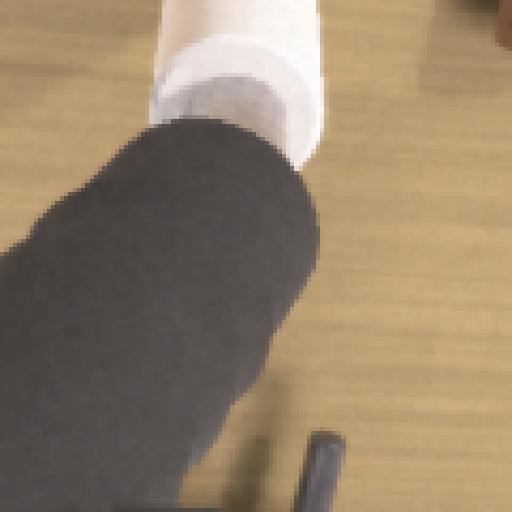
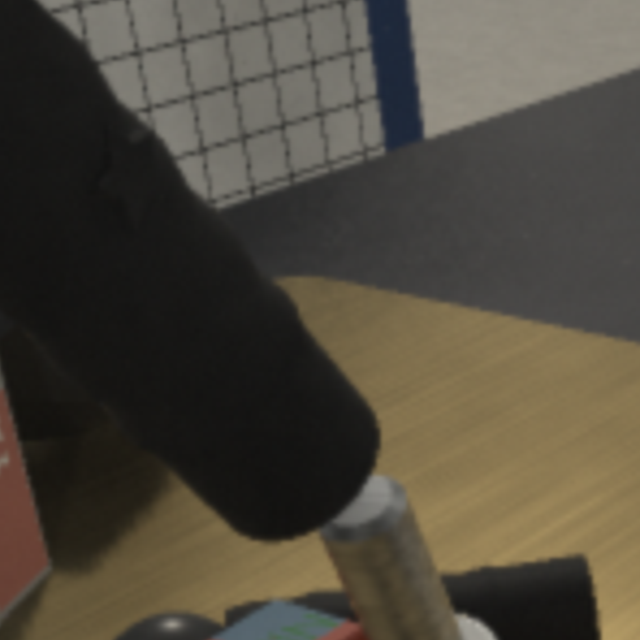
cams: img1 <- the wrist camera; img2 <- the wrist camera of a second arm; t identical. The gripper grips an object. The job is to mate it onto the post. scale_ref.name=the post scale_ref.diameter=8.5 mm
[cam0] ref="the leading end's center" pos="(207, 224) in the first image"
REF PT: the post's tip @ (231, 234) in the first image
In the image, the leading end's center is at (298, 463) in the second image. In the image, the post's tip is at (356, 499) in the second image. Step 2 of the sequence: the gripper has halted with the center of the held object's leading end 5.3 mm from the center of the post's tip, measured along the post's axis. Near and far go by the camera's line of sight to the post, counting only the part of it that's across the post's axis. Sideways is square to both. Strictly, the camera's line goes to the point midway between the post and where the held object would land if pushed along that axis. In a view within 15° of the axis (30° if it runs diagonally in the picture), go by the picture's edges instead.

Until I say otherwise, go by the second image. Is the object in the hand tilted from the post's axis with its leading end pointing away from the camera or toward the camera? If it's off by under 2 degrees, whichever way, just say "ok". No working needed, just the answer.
Away
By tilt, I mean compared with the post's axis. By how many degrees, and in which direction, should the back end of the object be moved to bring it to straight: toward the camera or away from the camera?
8°, away from the camera
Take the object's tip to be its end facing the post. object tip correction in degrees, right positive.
-13
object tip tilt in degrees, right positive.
13
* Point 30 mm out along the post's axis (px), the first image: (223, 448)
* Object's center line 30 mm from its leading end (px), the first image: (59, 404)
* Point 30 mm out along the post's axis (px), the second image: (238, 220)
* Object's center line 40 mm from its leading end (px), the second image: (7, 149)
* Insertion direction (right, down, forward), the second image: [0.16, 0.66, 0.74]
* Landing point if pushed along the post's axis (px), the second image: (317, 506)
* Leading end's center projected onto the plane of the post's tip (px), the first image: (208, 193)
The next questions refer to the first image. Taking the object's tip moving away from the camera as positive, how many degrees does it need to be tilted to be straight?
-3°
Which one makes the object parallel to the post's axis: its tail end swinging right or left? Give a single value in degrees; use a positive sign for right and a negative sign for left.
15
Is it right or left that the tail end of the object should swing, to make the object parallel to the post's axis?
Right
